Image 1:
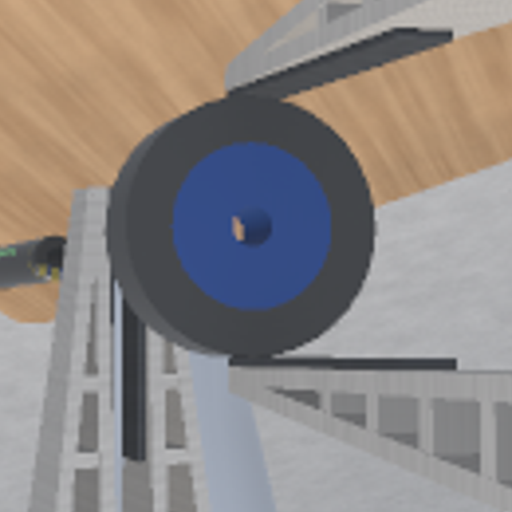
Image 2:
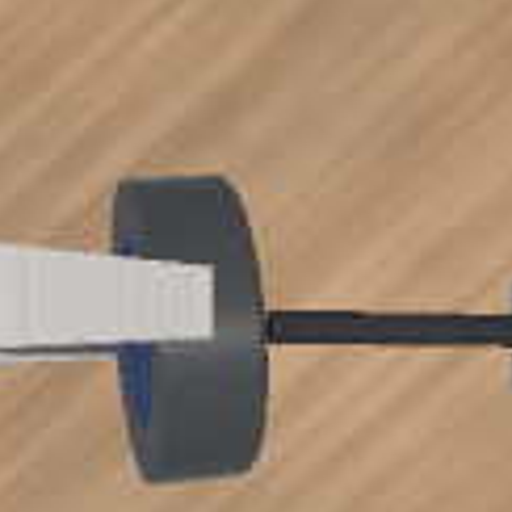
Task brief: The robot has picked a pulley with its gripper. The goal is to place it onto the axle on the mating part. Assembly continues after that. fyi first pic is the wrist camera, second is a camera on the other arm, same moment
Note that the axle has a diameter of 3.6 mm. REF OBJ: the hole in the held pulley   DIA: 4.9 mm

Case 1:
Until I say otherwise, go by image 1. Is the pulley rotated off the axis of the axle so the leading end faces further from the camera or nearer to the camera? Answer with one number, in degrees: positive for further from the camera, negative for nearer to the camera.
5.5
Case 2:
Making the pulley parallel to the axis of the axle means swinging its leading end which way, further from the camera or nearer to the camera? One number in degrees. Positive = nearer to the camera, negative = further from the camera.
5.5
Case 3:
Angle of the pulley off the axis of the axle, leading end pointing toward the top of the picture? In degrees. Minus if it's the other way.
-1.1
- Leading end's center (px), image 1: (224, 232)
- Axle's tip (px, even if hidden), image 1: (212, 230)
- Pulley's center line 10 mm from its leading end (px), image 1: (250, 226)
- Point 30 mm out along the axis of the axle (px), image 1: (321, 211)
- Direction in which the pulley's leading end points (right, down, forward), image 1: [-0.20, 0.01, 0.98]
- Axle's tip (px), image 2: (268, 326)
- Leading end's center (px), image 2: (234, 325)
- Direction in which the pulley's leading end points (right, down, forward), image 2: [0.97, -0.10, 0.22]
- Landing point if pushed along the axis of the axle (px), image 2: (269, 326)
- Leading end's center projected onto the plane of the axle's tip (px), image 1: (212, 234)
